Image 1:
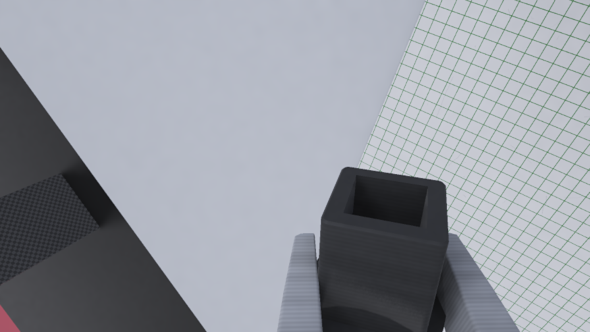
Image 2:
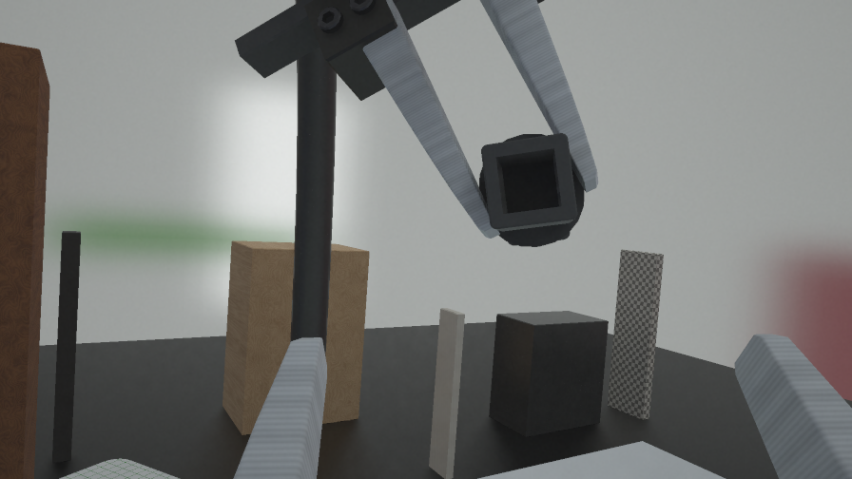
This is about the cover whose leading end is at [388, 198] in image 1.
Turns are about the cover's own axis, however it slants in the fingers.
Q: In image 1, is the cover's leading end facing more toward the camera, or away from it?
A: Toward
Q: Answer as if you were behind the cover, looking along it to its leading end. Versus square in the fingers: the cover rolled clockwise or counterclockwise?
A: Counterclockwise
